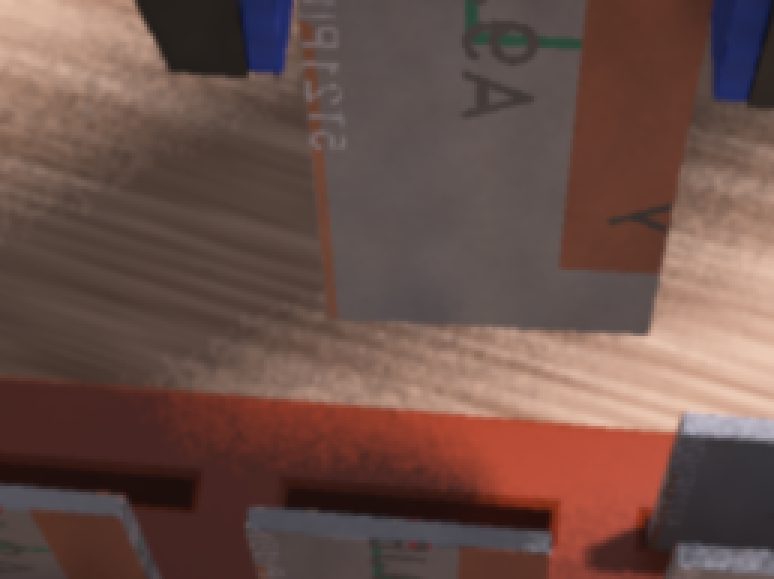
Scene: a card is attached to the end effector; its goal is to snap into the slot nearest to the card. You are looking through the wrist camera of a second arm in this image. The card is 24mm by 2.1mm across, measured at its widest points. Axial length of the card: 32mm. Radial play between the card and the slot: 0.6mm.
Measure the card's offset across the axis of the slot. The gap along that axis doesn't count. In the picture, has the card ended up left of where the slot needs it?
No
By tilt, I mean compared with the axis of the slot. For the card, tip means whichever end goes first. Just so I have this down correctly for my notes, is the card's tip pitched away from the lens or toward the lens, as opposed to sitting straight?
Toward
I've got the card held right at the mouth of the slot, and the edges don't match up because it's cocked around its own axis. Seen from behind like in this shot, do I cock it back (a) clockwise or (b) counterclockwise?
a
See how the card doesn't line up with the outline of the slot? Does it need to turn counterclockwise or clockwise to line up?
clockwise
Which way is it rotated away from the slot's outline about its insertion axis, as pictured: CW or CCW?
CCW
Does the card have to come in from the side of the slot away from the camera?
Yes
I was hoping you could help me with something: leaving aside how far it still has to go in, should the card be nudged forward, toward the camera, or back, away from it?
forward
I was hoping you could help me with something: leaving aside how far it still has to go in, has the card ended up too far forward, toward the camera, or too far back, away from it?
back
